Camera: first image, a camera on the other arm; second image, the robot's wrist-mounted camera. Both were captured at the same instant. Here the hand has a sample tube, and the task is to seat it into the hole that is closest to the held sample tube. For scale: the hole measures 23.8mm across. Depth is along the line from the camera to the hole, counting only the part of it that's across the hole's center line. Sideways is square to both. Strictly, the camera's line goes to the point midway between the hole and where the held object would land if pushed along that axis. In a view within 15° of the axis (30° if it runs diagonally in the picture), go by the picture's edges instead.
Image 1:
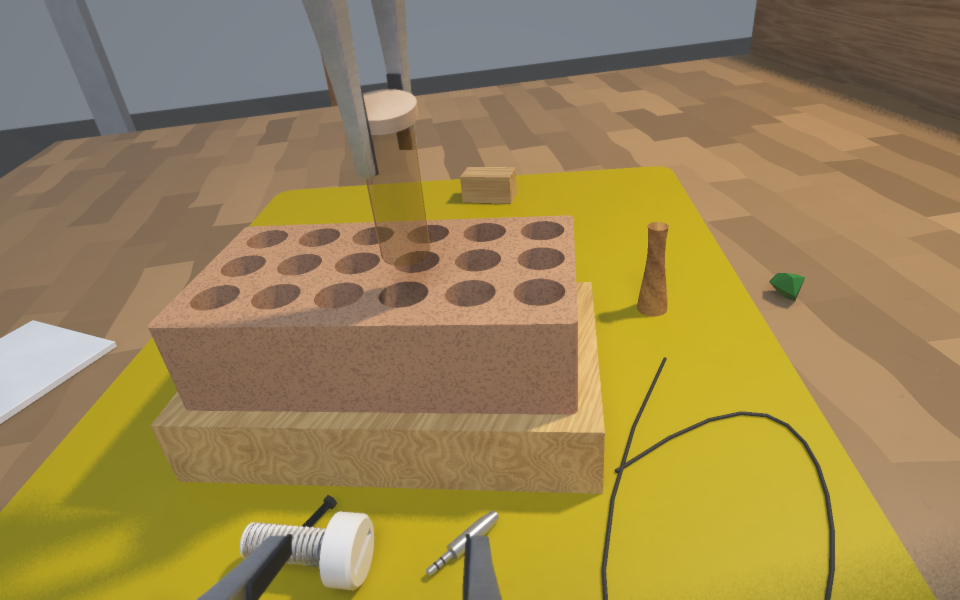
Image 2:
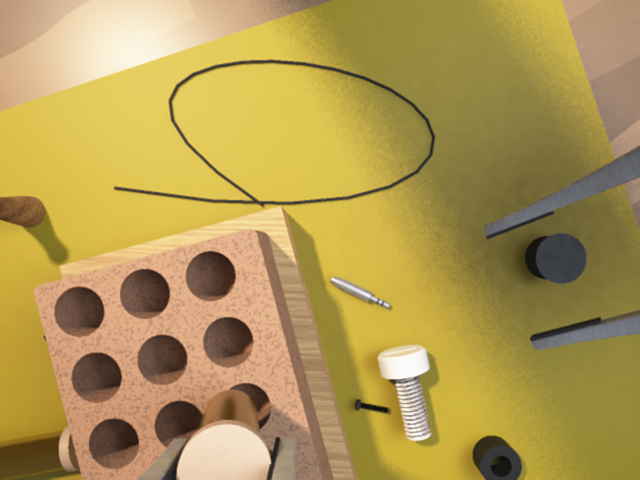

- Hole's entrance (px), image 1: (403, 294)
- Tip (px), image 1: (405, 252)
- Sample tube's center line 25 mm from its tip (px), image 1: (398, 206)
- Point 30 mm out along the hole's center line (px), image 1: (393, 237)
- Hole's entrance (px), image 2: (245, 408)
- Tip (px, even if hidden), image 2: (230, 416)
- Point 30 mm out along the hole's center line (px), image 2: (234, 431)
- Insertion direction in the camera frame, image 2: [0.00, 0.01, 1.00]
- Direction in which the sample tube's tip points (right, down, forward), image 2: [-0.15, 0.11, 0.98]
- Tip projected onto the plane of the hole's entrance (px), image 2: (238, 401)
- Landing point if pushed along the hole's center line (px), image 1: (412, 291)
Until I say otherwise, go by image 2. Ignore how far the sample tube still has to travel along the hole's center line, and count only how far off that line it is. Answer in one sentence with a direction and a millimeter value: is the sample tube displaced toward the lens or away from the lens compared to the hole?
It is displaced 1.3 mm toward the lens.
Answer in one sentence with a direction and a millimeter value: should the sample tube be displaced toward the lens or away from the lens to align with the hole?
It should be displaced 1.3 mm away from the lens.
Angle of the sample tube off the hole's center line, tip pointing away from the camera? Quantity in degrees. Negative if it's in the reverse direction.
9
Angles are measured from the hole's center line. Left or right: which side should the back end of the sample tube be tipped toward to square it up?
Left
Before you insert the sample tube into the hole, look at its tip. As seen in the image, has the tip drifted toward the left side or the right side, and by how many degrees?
The left side, 5 degrees
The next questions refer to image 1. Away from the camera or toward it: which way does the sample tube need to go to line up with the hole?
toward
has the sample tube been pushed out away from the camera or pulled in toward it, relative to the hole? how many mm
pushed out away from the camera, 1.1 mm
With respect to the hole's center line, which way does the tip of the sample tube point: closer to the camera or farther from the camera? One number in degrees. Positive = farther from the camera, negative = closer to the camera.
10
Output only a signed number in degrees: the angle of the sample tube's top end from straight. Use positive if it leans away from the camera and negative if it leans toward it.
-10
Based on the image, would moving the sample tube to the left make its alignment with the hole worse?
No
